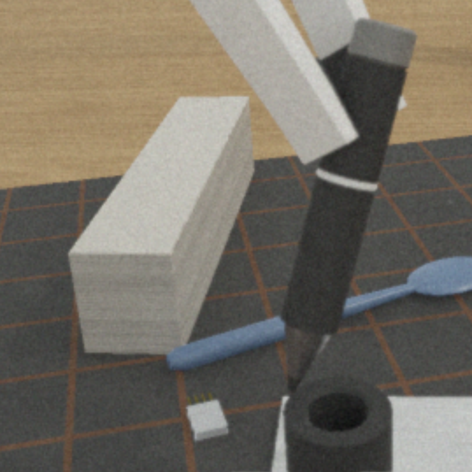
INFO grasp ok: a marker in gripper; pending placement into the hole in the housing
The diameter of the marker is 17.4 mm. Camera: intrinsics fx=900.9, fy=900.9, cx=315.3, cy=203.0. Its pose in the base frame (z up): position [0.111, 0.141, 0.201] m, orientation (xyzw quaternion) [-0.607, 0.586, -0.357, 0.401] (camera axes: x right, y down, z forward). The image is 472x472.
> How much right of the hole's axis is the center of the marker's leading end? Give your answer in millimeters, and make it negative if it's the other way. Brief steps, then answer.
Bottom at x=291, y=391, hole at x=337, y=408
Gap along the axis ≈ 1.7 mm
Pushed straight in, it lands at x=291, y=396
Its miss has a component of 45.6 px left
Scale that way ≈ 3.46 px/mm
Offset = 45.6 / 3.46 = 13.2 mm
Answer: -13.2
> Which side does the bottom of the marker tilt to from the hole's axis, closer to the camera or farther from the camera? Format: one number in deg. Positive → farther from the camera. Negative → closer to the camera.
-15
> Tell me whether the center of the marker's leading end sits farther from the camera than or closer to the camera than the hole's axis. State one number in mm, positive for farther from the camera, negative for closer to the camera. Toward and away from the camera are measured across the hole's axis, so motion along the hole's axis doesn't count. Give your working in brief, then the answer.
Bottom at x=291, y=391, hole at x=337, y=408
Gap along the axis ≈ 1.7 mm
Pushed straight in, it lands at x=291, y=396
Its miss has a component of 15.0 px farther from the camera
Scale that way ≈ 2.16 px/mm
Offset = 15.0 / 2.16 = 6.9 mm
Answer: 6.9
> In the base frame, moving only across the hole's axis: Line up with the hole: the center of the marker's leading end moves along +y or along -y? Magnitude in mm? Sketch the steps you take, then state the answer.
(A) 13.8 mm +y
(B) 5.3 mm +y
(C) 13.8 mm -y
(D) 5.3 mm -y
Move right ≈ 13.2 mm, along [0.09, -1.00, 0.00]
Move farther from the camera ≈ -6.9 mm, along [1.00, 0.09, 0.00]
y: 13.2 × -1.0 + -6.9 × 0.09 = -13.8 mm
Answer: C
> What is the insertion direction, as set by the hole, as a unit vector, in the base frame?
[0.00, 0.00, -1.00]
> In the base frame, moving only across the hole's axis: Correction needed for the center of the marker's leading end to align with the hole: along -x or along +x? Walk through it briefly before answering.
Move right ≈ 13.2 mm, along [0.09, -1.00, 0.00]
Move farther from the camera ≈ -6.9 mm, along [1.00, 0.09, 0.00]
x: 13.2 × 0.09 + -6.9 × 1.0 = -5.7 mm
Answer: -x
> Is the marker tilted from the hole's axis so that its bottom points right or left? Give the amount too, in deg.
17 degrees left
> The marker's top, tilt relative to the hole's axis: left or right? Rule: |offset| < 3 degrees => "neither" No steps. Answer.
Right
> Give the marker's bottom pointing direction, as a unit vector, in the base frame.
[-0.28, 0.27, -0.92]
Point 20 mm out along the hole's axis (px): x=335, y=350
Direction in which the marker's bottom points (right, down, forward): [-0.25, 0.96, 0.16]
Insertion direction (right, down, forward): [0.04, 0.91, 0.42]
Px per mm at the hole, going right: 3.5
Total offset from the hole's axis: 14.9 mm
